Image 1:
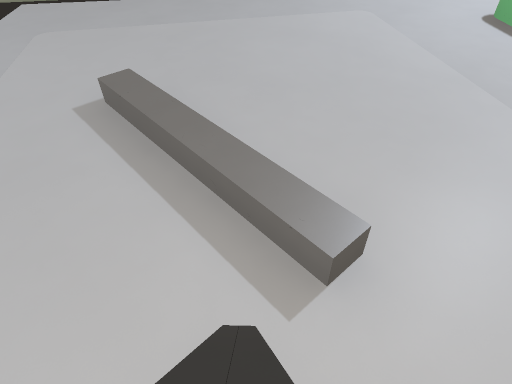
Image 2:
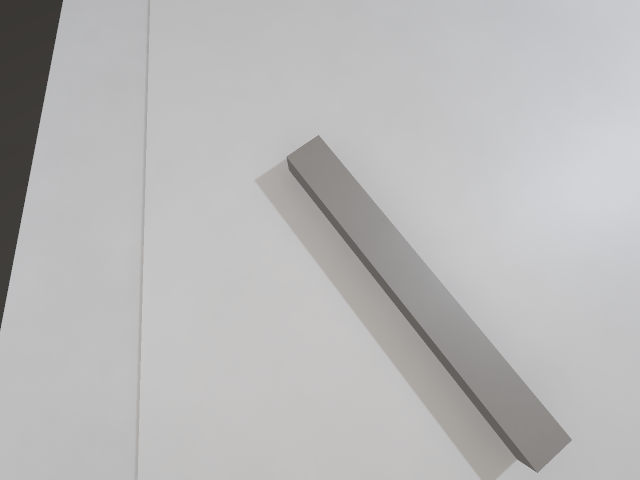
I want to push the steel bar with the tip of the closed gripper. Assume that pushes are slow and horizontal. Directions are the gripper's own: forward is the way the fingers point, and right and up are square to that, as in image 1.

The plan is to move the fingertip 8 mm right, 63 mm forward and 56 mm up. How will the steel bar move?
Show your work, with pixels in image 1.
The push goes from (239, 330) to (262, 184).
In image 1, it goes mostly up.
The center of mass is at (199, 145). Projected to the push's height, it's at (197, 137).
The push's line passes right of the center of mass.
Pushing up, right of the center of mass, turns it counterclockwise.
Answer: It slides, and turns counterclockwise by about 10° (seen from above).

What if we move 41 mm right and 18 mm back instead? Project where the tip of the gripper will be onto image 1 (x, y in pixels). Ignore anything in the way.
(361, 356)

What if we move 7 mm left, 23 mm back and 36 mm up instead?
(211, 245)

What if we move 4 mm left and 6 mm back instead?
(228, 337)

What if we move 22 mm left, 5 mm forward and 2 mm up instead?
(183, 319)
